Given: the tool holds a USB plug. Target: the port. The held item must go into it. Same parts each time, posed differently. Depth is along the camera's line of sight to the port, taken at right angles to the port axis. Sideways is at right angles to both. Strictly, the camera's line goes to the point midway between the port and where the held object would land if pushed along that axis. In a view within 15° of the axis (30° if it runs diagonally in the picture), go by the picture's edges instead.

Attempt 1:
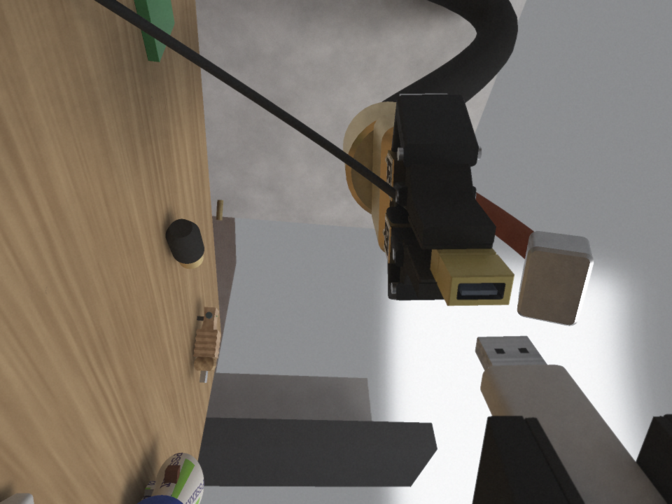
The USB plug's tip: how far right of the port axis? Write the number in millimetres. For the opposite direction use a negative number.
-2.5

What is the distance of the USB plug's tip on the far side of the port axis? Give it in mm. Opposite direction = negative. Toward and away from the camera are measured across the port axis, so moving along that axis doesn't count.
4.0

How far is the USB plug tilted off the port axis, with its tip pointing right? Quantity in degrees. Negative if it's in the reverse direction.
-0.2

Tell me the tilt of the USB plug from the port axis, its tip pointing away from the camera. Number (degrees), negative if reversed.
-0.7
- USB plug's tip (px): [500, 343]
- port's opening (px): [480, 291]

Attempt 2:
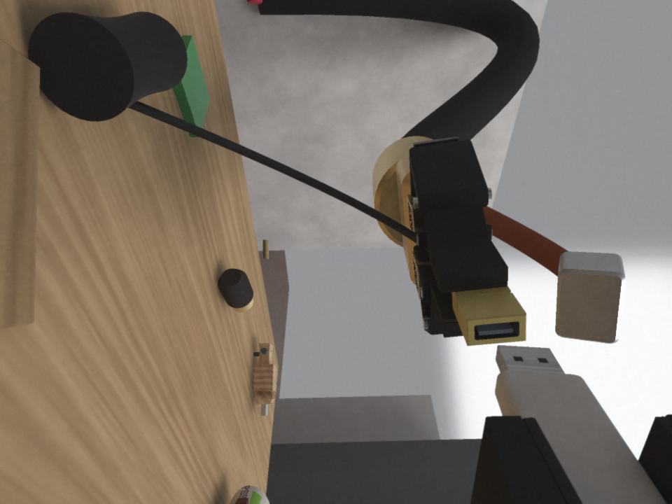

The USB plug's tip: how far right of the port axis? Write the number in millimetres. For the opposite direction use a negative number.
2.8

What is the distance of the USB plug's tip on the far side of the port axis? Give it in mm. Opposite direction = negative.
-6.5

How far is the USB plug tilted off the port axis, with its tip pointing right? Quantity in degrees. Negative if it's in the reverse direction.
2.2

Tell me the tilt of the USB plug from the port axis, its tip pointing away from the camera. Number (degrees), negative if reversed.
3.7
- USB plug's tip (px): [521, 353]
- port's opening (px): [496, 330]

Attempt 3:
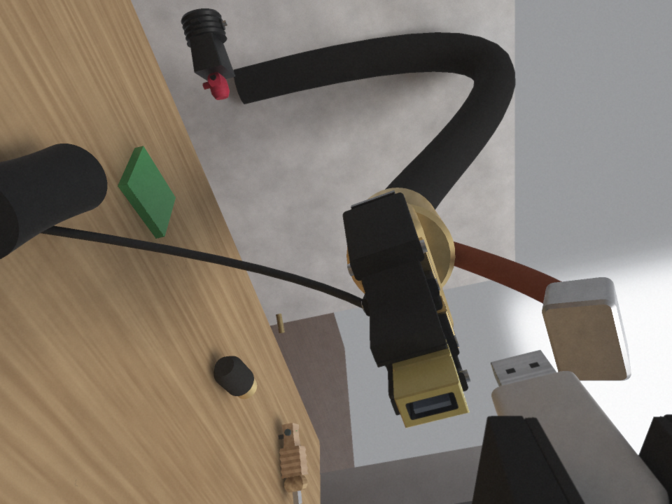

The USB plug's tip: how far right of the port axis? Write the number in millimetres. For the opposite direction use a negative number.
23.1

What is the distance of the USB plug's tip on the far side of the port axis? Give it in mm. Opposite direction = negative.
-5.3

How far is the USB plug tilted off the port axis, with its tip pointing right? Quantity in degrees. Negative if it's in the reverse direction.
0.2

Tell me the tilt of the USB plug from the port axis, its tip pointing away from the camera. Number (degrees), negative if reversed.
0.1
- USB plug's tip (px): [517, 363]
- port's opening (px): [431, 406]

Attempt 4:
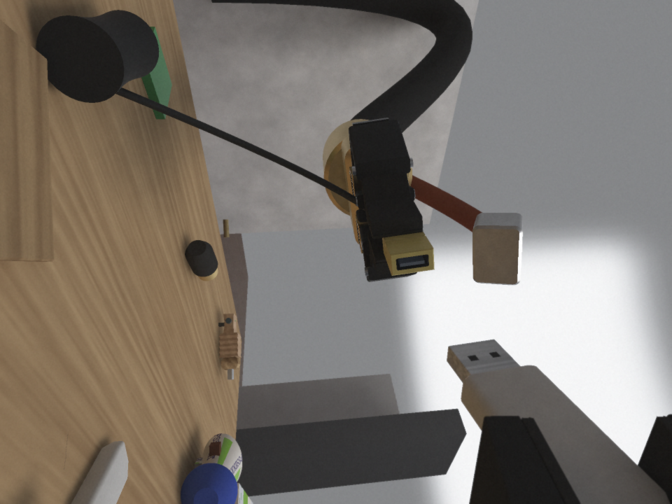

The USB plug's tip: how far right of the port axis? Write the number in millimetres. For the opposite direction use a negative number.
3.6

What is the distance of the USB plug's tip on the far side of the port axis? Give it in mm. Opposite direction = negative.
-7.8

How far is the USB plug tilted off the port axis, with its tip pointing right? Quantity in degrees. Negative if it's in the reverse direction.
-9.3
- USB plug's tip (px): [470, 349]
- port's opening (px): [412, 262]

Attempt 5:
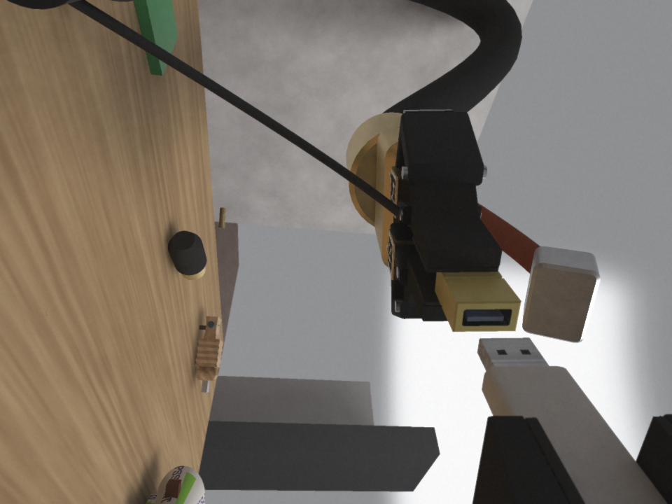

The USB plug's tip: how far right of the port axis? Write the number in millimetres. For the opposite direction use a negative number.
0.0

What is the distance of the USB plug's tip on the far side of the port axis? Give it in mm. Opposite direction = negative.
0.0

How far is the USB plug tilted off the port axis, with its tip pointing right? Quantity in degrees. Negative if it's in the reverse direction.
0.0

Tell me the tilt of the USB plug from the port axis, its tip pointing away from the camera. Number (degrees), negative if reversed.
0.0
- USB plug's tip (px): [502, 344]
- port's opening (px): [486, 317]

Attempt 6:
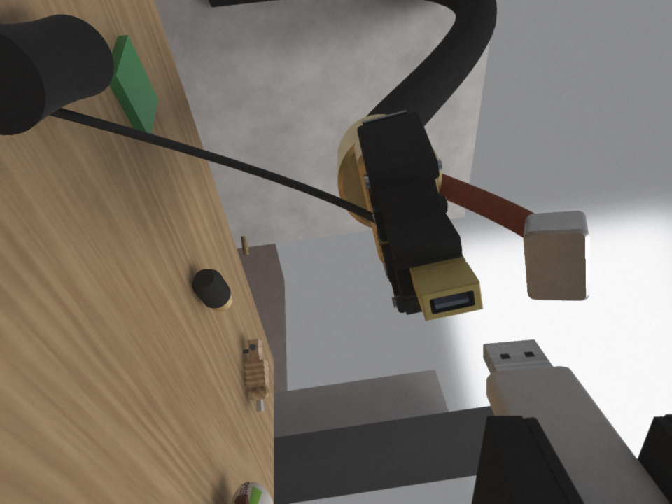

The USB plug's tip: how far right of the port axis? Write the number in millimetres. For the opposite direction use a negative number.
6.9

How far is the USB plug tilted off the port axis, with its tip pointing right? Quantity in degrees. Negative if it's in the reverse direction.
1.0

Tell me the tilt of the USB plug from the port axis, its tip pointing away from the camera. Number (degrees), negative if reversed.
2.6
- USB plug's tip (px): [508, 348]
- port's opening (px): [452, 302]

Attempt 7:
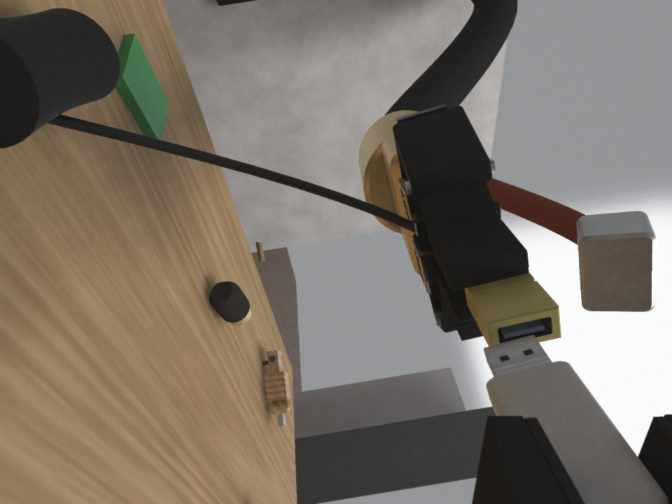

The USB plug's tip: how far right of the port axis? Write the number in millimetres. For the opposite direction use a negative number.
-5.1

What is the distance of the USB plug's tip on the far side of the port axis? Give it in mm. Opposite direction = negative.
0.2

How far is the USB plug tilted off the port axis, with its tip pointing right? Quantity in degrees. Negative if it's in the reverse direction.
0.7

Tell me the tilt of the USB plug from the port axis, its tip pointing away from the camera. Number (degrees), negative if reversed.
2.6
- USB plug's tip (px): [509, 348]
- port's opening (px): [525, 331]

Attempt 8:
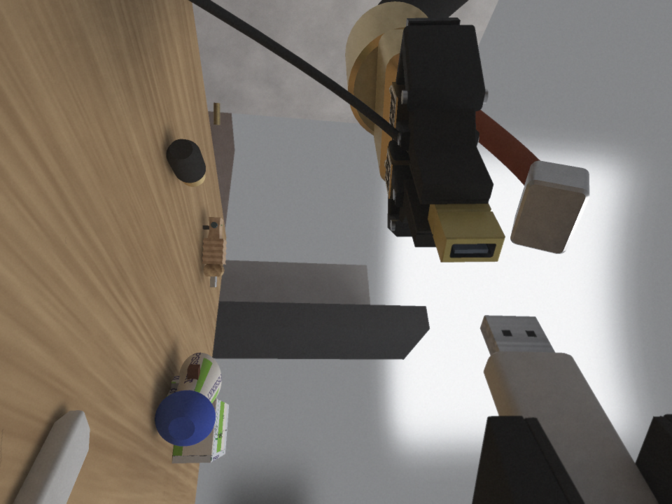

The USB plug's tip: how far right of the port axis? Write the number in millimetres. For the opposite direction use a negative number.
1.3

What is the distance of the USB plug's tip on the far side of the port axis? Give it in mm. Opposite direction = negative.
-2.5

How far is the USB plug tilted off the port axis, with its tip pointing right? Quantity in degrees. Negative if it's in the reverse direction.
-2.0

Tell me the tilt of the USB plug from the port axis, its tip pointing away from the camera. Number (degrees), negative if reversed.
3.5
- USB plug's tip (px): [507, 322]
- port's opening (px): [472, 250]
